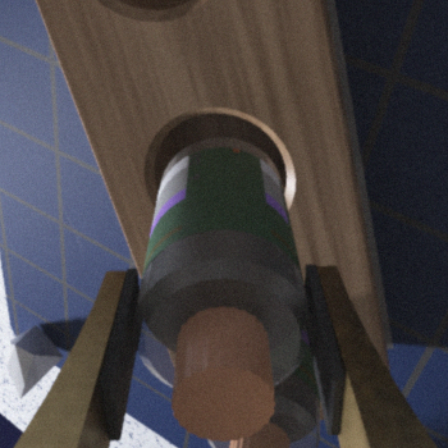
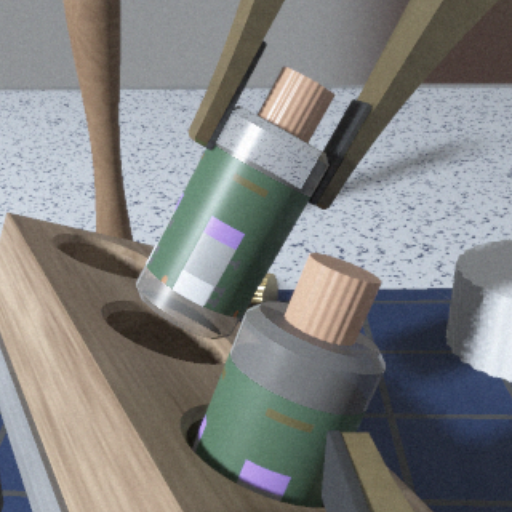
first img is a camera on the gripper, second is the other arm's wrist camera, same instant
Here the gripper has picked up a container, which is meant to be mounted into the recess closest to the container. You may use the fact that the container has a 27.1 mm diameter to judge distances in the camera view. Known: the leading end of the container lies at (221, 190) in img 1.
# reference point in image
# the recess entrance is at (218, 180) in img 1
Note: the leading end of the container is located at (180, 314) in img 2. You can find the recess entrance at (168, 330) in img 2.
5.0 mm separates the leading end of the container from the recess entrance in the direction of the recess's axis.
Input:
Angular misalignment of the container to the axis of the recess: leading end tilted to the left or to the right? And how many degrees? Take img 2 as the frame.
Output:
9 degrees left

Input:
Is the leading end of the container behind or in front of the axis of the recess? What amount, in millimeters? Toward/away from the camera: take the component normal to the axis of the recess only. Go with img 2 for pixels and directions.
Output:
0.4 mm behind

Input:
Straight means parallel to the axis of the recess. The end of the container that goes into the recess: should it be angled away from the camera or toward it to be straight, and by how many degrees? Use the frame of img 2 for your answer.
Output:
Away from the camera, 3°

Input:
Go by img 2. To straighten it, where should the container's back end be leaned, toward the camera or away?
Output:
It should be leaned toward the camera.

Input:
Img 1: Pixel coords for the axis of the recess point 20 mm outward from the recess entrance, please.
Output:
(202, 223)

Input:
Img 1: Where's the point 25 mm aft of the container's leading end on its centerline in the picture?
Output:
(222, 250)

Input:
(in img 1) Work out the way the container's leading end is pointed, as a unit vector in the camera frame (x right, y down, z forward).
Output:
[-0.01, -0.46, 0.89]

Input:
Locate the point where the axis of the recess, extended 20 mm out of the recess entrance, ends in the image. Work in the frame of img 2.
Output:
(194, 257)

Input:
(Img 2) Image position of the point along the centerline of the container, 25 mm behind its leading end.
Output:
(229, 226)

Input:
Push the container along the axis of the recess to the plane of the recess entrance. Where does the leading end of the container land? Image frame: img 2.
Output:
(174, 332)

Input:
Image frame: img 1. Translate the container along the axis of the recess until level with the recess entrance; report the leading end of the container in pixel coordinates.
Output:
(224, 180)

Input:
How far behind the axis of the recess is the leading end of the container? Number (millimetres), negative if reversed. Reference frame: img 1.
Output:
-0.5

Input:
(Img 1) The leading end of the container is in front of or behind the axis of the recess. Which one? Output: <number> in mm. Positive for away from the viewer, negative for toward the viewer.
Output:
-0.5
